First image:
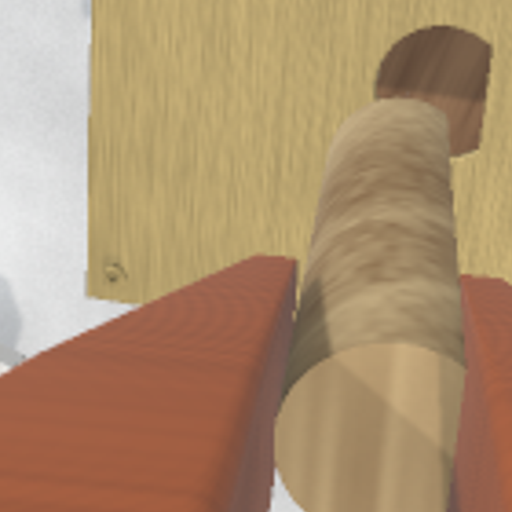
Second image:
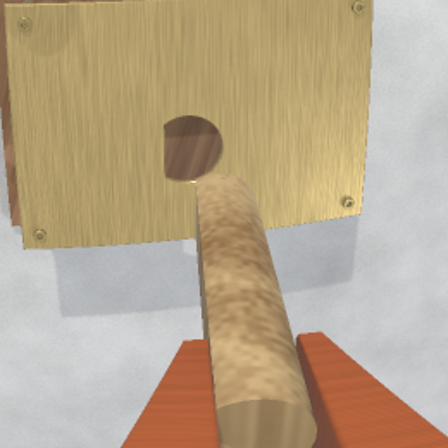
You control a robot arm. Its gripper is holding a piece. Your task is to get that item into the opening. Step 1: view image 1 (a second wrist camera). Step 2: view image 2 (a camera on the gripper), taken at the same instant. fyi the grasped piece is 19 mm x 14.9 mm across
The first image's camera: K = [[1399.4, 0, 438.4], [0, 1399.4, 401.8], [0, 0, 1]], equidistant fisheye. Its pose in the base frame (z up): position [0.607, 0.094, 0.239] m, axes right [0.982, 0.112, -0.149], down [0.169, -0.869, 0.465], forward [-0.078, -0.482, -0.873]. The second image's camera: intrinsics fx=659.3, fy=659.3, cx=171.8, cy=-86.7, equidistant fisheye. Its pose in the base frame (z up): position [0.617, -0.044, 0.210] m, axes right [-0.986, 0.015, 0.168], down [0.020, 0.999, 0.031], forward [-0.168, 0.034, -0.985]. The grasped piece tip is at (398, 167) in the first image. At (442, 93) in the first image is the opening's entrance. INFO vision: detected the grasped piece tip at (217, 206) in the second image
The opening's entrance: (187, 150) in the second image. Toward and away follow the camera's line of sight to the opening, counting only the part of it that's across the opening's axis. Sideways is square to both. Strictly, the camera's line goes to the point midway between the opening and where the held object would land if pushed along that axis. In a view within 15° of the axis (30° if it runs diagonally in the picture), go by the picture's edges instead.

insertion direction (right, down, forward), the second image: [-0.17, -0.03, 0.99]
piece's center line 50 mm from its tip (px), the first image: (393, 321)

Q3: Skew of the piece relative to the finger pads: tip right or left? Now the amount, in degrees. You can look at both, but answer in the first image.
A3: 0°
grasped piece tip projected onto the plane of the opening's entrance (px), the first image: (441, 92)
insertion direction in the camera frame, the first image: [0.15, -0.46, 0.87]
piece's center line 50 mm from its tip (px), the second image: (237, 337)

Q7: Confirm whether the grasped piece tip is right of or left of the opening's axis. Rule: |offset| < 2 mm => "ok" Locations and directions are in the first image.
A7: ok

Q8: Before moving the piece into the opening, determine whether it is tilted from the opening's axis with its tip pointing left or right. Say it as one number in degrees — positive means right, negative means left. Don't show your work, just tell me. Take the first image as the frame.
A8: -8

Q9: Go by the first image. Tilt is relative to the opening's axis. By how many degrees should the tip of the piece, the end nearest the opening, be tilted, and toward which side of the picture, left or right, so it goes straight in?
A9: 8° to the right
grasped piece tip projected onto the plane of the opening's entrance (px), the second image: (188, 150)
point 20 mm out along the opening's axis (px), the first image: (422, 129)
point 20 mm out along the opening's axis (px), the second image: (201, 177)

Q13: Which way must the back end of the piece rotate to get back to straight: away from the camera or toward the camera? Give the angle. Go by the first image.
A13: Away from the camera, 5°
